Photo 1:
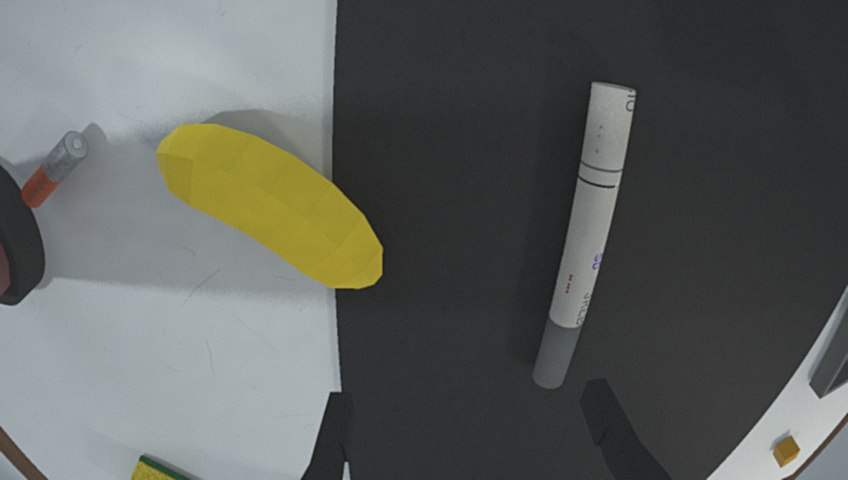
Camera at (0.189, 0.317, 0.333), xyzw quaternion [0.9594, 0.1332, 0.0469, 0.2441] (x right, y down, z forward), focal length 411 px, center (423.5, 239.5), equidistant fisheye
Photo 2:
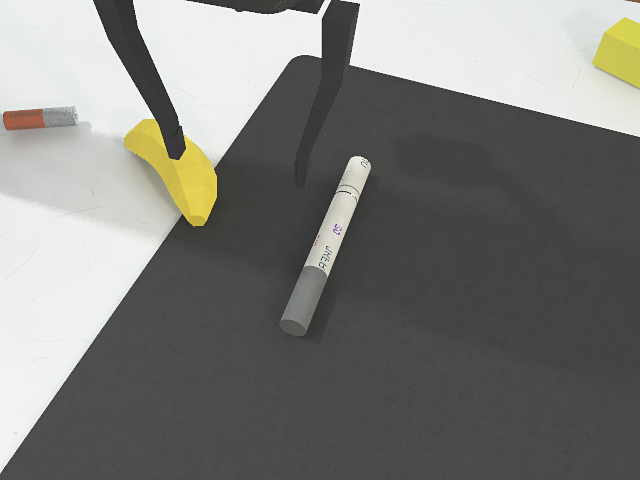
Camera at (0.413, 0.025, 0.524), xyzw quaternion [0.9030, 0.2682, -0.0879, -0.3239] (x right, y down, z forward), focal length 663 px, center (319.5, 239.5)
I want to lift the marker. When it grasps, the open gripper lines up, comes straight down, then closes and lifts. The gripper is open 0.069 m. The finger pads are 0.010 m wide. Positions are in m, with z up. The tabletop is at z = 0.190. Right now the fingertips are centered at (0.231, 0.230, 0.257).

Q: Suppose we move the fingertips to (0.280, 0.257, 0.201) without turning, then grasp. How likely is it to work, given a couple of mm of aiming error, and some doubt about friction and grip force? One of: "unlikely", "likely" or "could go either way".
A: could go either way

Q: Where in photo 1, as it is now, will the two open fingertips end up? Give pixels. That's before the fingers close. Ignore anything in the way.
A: (508, 263) and (658, 258)

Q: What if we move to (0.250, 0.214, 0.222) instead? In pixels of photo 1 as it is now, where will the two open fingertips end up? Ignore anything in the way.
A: (406, 366) and (576, 356)

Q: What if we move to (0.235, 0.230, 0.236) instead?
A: (372, 356) and (573, 347)

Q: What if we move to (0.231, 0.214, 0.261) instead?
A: (343, 443) and (560, 433)

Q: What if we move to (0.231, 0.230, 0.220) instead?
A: (366, 323) and (553, 316)
